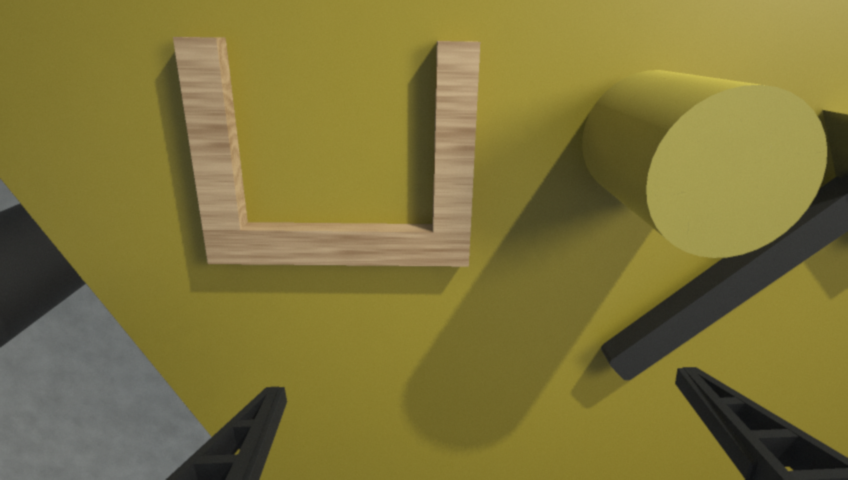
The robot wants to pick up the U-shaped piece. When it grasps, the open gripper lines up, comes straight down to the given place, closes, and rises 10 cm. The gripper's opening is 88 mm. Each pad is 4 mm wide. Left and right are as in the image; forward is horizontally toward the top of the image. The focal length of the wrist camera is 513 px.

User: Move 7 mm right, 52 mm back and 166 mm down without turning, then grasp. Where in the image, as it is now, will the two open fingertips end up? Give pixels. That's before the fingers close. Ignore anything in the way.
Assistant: (378, 278) and (534, 270)

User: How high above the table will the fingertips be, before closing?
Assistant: 7 mm

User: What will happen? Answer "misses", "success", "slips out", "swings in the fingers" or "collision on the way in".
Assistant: misses

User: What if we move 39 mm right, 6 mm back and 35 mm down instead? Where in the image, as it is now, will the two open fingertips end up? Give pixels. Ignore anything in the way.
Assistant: (450, 333) and (750, 319)

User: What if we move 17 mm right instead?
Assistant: (362, 393) and (751, 375)

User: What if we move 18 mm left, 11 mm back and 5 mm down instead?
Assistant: (221, 419) and (584, 402)

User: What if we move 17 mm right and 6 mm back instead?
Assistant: (363, 415) and (745, 398)

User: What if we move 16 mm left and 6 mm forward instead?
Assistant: (209, 372) and (606, 353)

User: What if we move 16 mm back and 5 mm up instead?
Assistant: (287, 464) and (673, 446)

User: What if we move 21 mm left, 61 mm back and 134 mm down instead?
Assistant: (320, 322) and (492, 314)

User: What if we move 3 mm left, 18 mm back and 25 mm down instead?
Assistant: (302, 389) and (611, 375)
